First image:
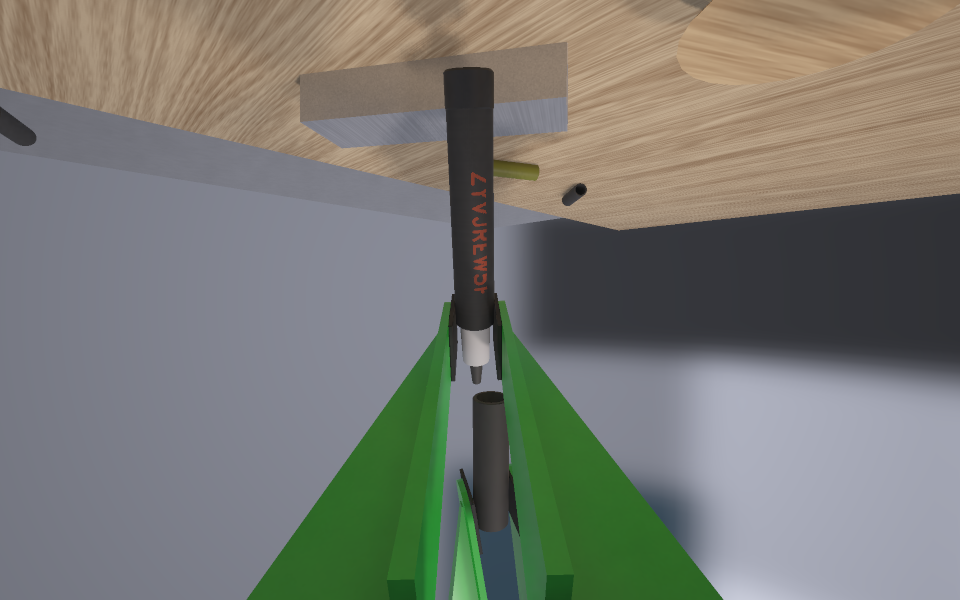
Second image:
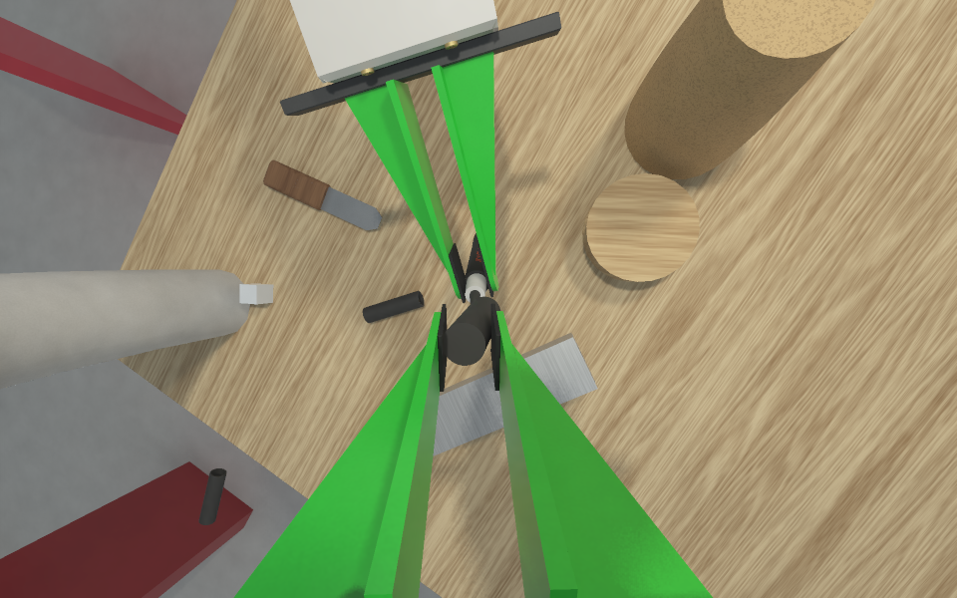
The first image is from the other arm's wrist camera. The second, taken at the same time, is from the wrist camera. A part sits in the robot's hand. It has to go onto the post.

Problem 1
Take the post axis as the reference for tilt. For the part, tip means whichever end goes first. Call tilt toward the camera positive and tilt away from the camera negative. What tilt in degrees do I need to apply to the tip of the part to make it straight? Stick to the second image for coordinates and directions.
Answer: +14°
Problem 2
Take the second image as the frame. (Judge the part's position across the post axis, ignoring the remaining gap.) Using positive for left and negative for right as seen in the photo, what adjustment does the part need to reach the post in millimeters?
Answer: +5.3 mm
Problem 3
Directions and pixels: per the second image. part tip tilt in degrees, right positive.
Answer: 7
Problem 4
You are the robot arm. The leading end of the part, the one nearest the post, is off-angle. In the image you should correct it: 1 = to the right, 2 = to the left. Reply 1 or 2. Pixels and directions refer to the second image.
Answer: 2
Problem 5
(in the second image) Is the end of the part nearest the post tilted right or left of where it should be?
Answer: right
